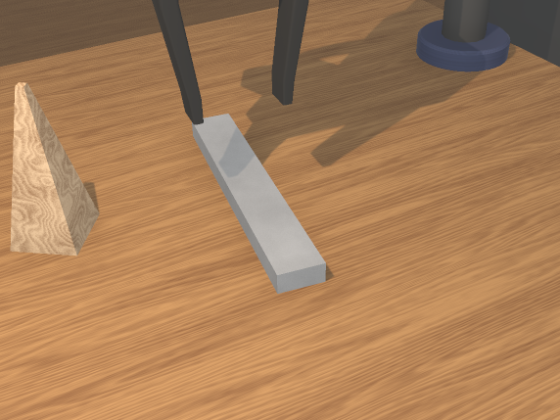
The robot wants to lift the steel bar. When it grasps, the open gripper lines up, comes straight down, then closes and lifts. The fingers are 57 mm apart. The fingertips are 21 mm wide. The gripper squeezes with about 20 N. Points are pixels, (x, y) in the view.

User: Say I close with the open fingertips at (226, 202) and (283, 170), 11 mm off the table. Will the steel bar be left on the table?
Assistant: Yes
